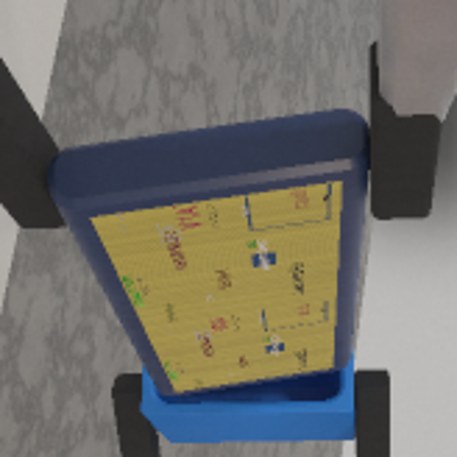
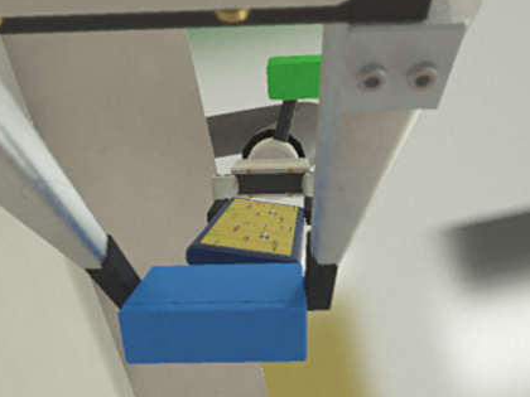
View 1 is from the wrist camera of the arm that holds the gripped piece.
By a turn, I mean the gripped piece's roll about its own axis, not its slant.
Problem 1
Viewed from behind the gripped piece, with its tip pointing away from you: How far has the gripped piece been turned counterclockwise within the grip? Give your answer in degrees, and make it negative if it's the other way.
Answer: 9
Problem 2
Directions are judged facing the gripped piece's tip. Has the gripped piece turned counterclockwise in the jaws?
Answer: No
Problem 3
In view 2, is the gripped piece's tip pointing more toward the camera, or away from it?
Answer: Toward
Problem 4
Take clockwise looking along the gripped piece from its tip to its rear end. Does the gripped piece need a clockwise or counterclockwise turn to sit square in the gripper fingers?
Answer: Counterclockwise
